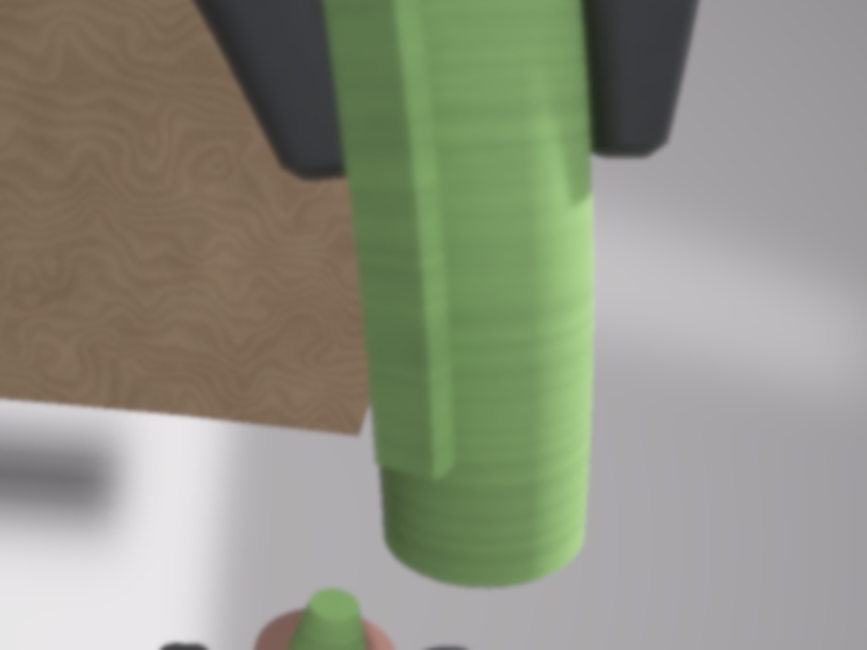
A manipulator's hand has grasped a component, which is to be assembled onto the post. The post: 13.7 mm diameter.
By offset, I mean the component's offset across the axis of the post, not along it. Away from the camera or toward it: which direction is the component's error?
Away from the camera.
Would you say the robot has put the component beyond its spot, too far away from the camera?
Yes
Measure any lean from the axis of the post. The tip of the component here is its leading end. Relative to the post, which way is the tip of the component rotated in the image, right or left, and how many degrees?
Right, 12 degrees
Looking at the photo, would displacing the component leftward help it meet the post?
Yes
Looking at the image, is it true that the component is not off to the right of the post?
No
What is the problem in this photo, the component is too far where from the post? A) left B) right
B
